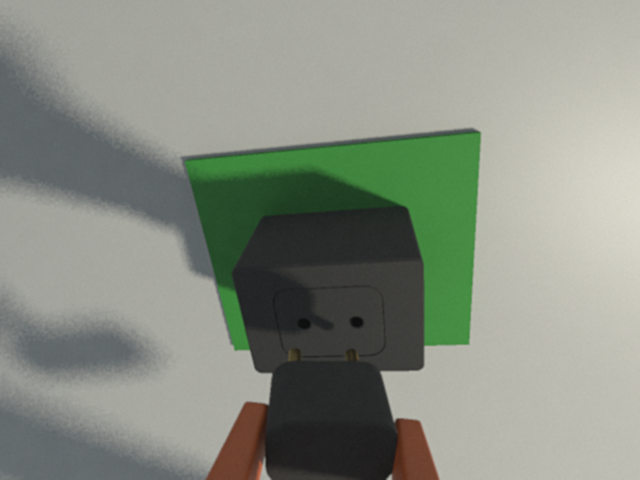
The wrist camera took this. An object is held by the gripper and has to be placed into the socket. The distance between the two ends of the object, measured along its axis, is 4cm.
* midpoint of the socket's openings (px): [329, 323]
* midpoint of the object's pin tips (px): [323, 352]
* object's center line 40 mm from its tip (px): [331, 456]
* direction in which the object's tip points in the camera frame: [-0.03, -0.39, 0.92]
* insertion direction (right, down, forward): [0.10, -0.44, 0.89]
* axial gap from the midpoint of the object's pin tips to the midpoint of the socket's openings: 10.9 mm
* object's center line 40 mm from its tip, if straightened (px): [310, 462]
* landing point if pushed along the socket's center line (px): [325, 331]
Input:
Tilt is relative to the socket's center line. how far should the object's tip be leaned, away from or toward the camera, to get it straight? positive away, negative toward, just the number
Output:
-4°
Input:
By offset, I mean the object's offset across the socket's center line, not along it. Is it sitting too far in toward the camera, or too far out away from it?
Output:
Too far out away from it
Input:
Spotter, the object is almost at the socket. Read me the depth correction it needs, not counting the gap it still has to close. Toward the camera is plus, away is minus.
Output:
+3.9 mm
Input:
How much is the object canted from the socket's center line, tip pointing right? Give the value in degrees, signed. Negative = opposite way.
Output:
-7
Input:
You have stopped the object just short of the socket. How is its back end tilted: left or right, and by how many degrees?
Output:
Right, 7°
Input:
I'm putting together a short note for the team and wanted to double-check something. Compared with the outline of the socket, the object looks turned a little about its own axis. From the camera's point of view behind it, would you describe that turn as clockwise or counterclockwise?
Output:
Clockwise
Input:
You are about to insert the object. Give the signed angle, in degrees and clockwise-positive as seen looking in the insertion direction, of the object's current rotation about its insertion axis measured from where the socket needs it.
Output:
+9°
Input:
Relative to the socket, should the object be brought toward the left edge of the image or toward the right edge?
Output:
It should be brought toward the right edge.
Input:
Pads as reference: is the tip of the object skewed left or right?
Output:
left
